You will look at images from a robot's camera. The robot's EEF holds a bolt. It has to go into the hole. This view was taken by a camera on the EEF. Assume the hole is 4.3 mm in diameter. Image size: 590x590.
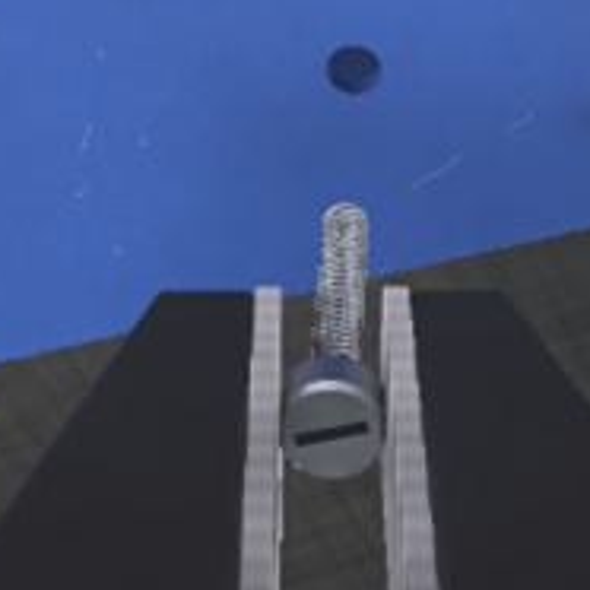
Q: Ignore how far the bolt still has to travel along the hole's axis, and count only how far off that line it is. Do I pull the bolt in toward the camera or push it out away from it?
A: Pull it in toward the camera, 3.2 mm.
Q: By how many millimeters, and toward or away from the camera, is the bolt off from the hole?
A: 3.2 mm away from the camera.
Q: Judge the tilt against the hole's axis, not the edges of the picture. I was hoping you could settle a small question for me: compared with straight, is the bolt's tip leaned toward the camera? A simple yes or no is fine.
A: No
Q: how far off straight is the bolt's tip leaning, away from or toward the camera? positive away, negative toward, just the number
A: +10°
